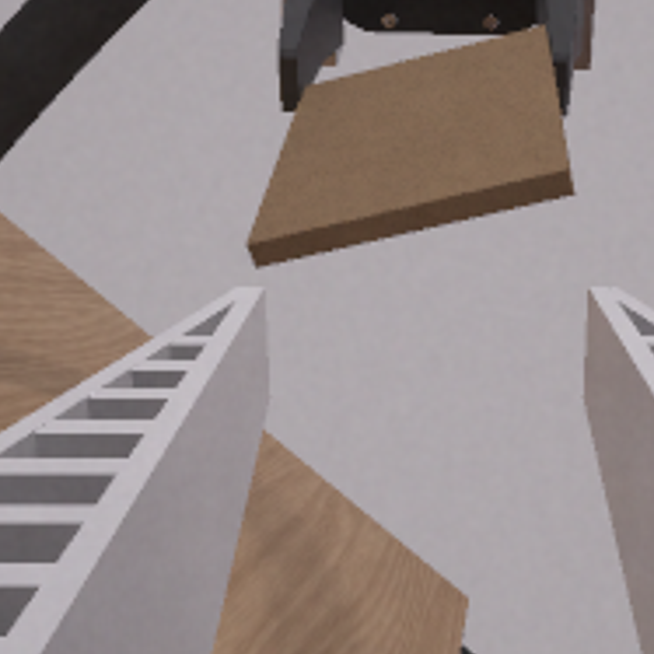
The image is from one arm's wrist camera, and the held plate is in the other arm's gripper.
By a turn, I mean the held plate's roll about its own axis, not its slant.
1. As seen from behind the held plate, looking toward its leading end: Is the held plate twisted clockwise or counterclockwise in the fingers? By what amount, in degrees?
16° clockwise
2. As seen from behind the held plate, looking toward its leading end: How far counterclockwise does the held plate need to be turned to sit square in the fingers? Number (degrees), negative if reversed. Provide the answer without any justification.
+16
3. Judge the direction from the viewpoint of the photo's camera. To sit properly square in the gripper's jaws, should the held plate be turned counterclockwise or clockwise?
Clockwise
